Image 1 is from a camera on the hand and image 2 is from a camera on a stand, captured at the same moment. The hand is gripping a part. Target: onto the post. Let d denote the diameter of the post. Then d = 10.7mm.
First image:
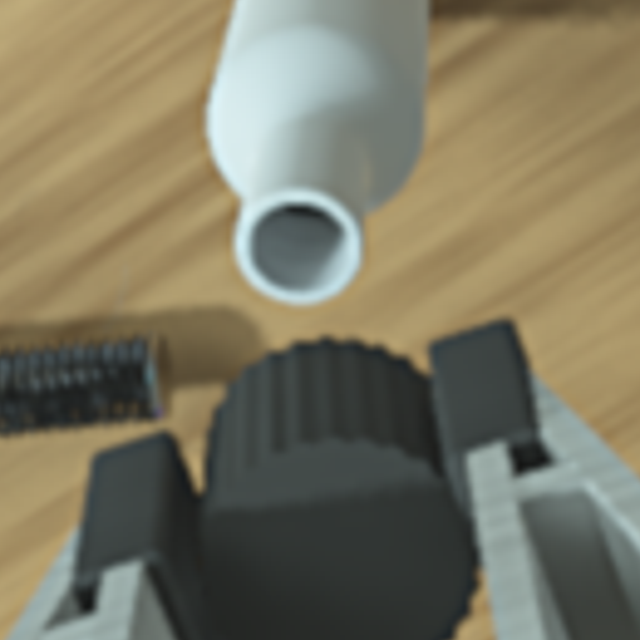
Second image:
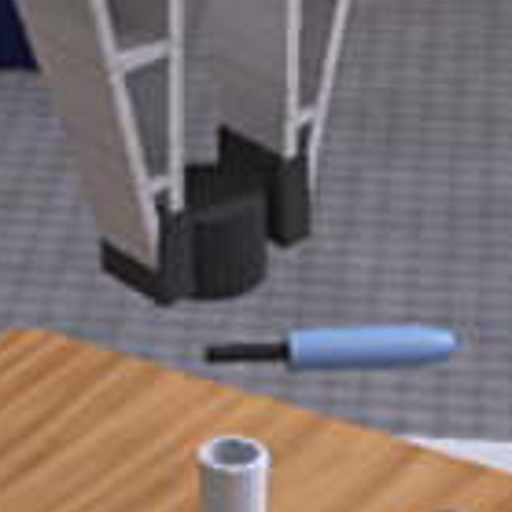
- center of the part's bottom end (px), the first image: (332, 453)
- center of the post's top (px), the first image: (299, 247)
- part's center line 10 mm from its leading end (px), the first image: (337, 531)
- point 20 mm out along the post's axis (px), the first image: (281, 370)
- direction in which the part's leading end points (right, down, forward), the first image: [0.00, -0.26, 0.96]
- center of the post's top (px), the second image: (232, 452)
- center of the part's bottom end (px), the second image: (209, 271)
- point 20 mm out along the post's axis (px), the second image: (232, 340)
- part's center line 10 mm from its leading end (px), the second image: (206, 215)
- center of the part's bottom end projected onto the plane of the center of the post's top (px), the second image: (209, 462)
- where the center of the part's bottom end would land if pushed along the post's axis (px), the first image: (352, 231)
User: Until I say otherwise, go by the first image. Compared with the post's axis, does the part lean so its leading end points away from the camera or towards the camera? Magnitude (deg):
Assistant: 5° away
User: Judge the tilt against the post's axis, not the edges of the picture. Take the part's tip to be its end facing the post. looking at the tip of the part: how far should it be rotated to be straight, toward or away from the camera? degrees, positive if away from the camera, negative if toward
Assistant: -5°
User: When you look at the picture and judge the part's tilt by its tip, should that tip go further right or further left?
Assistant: The tip should go further right.
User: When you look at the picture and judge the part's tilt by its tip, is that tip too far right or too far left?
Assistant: The tip is too far left.
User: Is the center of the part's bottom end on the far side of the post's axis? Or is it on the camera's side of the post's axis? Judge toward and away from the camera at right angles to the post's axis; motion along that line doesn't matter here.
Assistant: camera's side
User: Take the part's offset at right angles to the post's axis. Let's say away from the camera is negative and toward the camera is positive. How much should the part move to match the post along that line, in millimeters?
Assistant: -2.1 mm
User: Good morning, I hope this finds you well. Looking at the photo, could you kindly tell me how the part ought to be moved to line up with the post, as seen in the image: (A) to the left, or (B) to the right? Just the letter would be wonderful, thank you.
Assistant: A
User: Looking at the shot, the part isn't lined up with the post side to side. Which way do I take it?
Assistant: Left
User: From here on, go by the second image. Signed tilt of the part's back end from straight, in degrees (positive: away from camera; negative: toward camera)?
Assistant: -5°
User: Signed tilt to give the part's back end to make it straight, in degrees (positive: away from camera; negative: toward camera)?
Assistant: +5°
